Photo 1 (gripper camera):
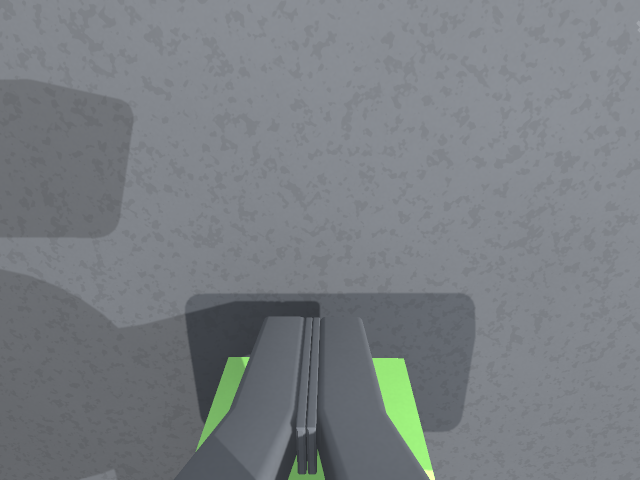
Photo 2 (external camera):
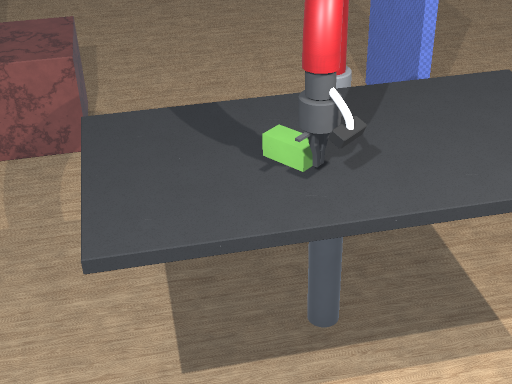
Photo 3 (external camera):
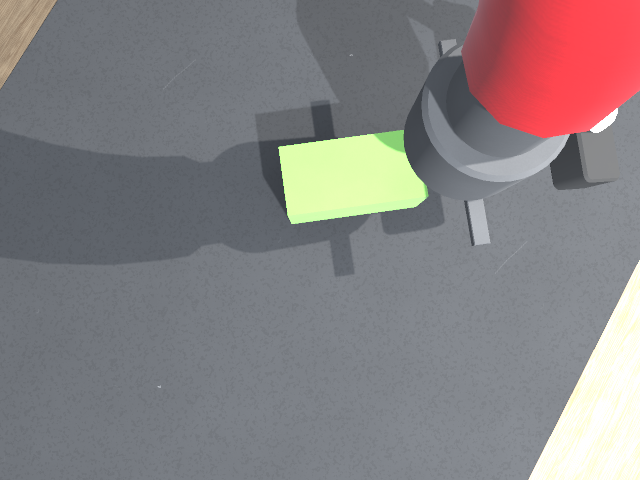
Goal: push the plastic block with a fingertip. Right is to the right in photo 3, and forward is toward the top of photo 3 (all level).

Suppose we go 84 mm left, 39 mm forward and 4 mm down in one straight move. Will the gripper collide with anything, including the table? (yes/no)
yes
